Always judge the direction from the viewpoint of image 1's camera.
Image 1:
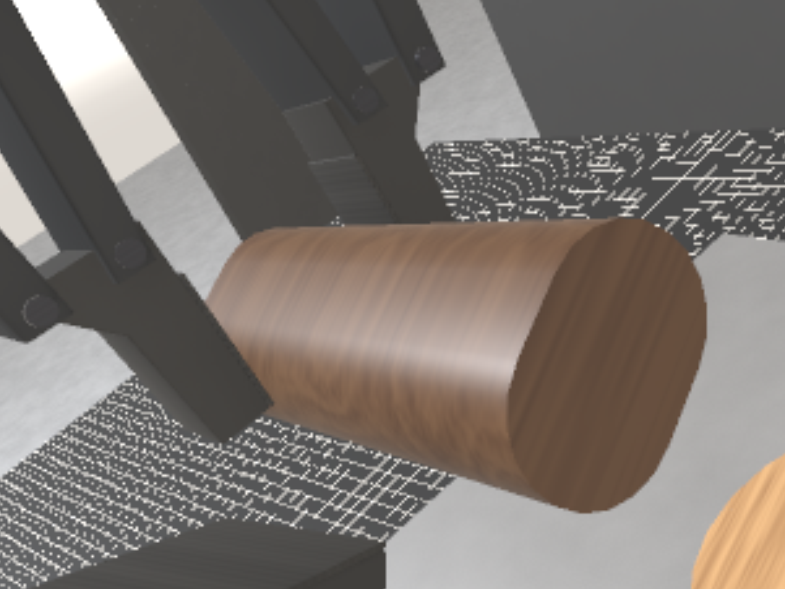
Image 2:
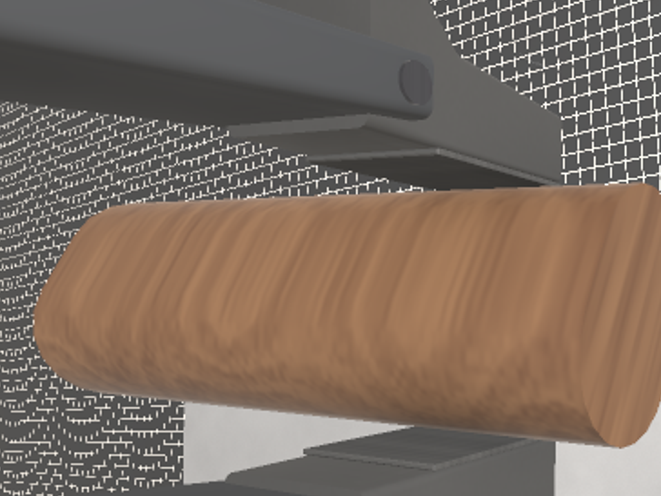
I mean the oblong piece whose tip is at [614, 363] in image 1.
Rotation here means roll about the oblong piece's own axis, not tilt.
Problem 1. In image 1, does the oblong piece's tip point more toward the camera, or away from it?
toward

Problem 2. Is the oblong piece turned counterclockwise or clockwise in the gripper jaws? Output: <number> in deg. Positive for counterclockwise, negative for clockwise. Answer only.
27

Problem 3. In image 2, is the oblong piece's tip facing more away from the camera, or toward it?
away
